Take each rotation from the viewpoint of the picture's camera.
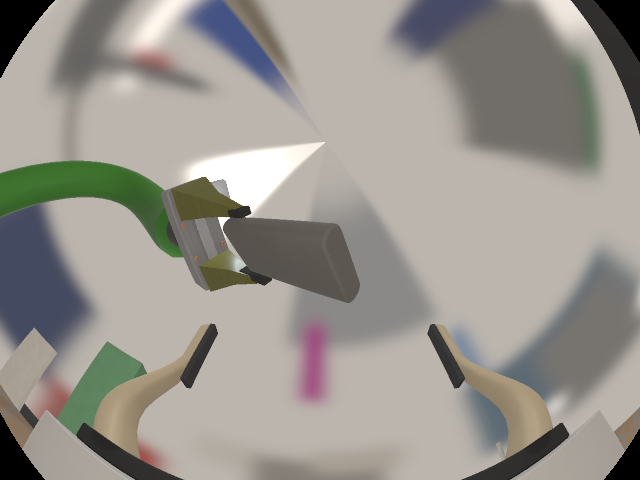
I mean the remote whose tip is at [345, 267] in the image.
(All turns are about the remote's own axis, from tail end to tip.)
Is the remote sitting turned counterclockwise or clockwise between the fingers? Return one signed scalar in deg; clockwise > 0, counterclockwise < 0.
-15
